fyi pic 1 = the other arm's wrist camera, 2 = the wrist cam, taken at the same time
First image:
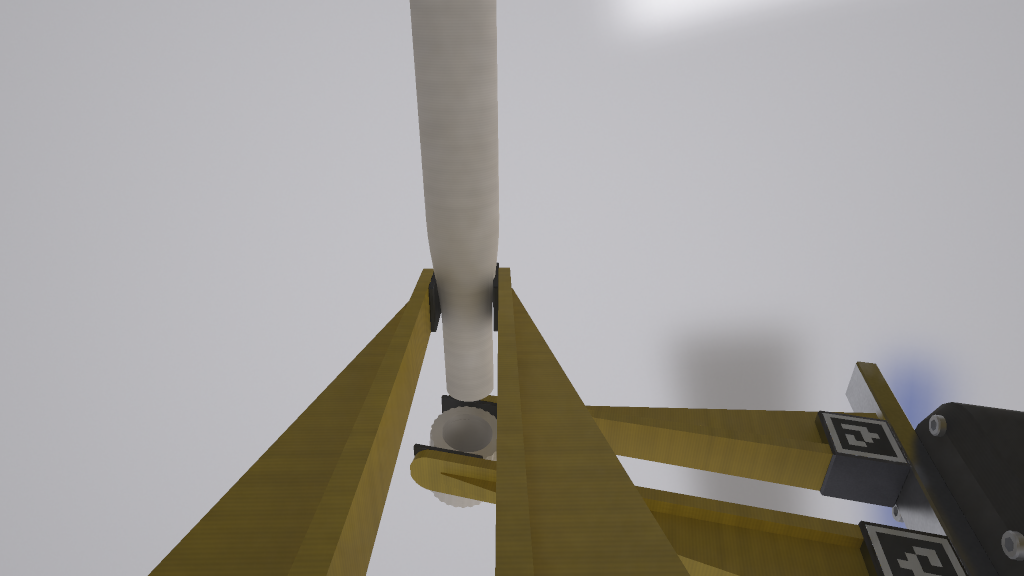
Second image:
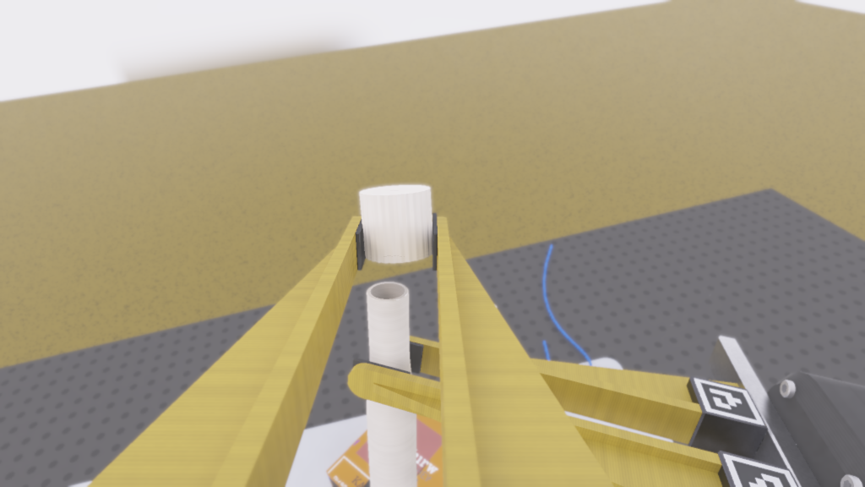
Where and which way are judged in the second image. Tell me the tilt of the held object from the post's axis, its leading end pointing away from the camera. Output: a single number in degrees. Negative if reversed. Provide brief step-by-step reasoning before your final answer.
Leading end at [399, 253]
10 mm back along its center line: [397, 218]
If it were straight, that would be at [399, 219]
The difference has a component of 1.8 px away from the camera
At about 1.22 px/mm, that's 1.8 / 1.22 = 1.5 mm
Its rear end leans asin(1.5 / 10) = 9° that way, so its leading end points toward the camera
=> -9
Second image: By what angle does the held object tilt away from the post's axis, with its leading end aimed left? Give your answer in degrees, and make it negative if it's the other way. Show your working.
Leading end at [399, 253]
10 mm back along its center line: [397, 218]
If it were straight, that would be at [399, 219]
The difference has a component of 1.8 px left
At about 3.69 px/mm, that's 1.8 / 3.69 = 0.5 mm
Its rear end leans asin(0.5 / 10) = 3° that way, so its leading end points right
=> -3
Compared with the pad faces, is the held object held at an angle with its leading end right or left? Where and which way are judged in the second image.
right
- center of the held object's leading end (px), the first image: [467, 432]
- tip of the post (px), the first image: [470, 387]
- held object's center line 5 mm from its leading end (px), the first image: [465, 445]
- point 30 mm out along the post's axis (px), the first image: [474, 474]
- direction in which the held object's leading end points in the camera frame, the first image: [0.12, -0.84, -0.53]
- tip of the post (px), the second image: [387, 290]
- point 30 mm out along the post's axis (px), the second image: [384, 189]
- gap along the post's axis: 11.7 mm
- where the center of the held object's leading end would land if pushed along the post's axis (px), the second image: [400, 290]
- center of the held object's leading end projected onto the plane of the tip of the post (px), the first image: [465, 396]
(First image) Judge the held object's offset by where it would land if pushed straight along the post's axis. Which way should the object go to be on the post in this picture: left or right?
right
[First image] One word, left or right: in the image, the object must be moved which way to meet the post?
right
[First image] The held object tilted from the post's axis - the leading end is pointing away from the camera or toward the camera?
toward
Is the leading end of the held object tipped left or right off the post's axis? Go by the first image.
right
